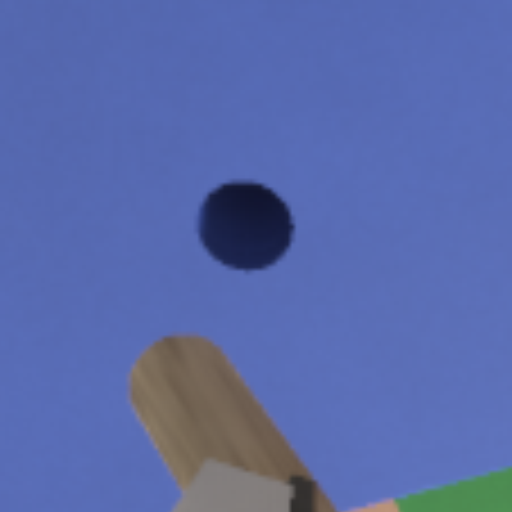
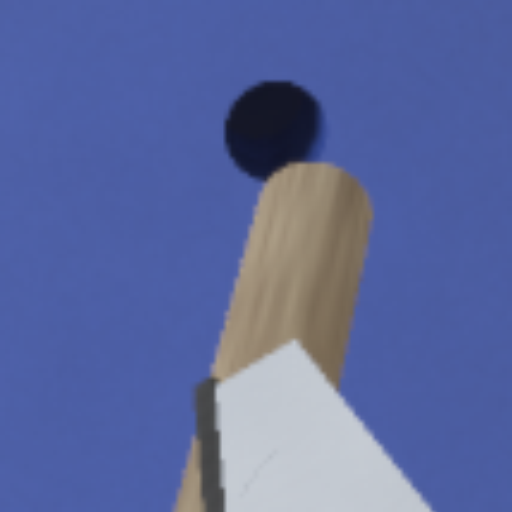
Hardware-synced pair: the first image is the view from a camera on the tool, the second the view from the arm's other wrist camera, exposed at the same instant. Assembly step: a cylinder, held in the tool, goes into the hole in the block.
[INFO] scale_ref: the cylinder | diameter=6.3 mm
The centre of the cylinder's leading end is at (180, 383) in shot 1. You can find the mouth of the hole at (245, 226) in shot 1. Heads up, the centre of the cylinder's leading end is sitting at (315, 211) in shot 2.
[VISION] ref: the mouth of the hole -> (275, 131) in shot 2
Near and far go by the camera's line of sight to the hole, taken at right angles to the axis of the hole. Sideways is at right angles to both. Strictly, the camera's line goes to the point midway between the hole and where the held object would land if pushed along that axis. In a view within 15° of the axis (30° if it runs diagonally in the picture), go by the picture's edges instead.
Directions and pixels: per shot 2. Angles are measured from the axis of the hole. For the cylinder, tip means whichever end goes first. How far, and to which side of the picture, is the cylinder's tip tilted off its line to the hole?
10° to the right
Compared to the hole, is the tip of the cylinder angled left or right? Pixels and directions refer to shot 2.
Right.
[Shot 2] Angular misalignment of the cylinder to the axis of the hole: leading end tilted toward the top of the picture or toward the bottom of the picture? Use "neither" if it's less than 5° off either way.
up
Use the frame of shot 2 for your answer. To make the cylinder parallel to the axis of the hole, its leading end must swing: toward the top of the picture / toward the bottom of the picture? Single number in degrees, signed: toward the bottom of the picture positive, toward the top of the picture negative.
+21
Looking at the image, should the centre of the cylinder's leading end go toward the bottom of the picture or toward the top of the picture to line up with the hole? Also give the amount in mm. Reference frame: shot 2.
up, 1 mm
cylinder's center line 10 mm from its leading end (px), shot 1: (221, 446)
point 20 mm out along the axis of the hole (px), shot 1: (195, 348)
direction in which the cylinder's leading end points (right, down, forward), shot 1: [-0.27, -0.35, 0.90]
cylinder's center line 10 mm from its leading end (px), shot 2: (292, 308)
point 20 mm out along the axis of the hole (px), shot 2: (297, 177)
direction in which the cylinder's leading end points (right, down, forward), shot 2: [0.19, -0.53, 0.83]
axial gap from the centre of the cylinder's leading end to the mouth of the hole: 27 mm
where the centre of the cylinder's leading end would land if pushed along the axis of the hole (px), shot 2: (283, 144)
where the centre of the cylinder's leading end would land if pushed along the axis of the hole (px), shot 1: (250, 214)
